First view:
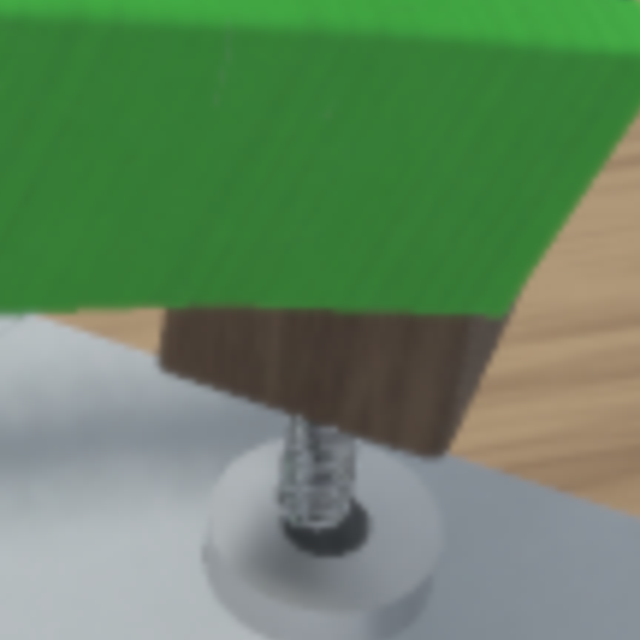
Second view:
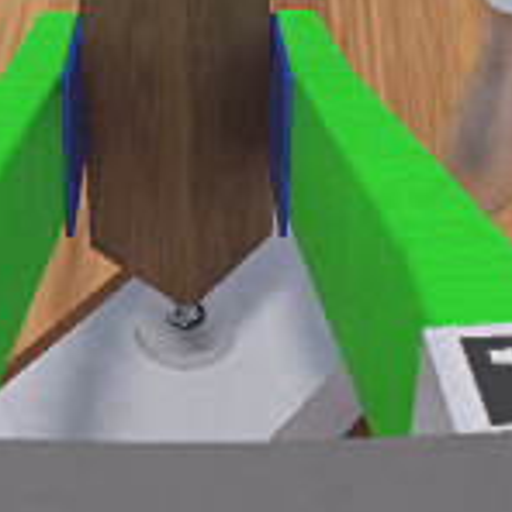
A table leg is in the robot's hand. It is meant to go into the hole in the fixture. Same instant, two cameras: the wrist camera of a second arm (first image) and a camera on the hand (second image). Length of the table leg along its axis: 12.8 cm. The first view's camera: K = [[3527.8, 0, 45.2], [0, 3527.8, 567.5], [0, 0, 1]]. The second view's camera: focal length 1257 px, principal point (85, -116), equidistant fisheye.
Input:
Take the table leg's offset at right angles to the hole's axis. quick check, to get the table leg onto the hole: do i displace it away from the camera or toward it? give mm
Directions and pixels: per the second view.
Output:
away from the camera, 1.2 mm
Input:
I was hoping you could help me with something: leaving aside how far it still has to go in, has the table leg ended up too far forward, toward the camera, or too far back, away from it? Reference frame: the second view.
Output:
forward
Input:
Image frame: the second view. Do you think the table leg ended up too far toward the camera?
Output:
Yes
